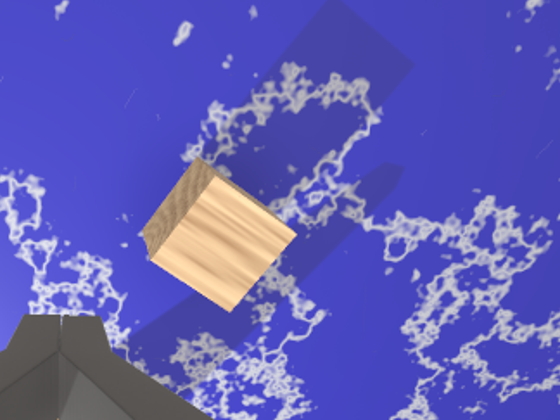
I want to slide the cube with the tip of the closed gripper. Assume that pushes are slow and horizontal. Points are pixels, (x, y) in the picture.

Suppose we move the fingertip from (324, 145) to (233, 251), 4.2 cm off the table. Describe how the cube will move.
It slides, and turns clockwise by about 25° (seen from above).
